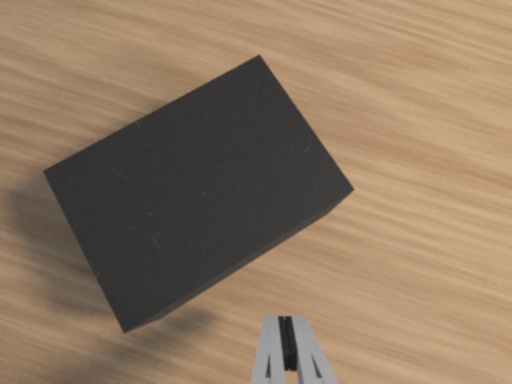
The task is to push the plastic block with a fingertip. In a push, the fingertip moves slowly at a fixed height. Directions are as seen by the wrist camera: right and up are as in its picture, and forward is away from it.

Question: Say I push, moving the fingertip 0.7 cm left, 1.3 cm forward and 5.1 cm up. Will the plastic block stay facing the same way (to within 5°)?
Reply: No.
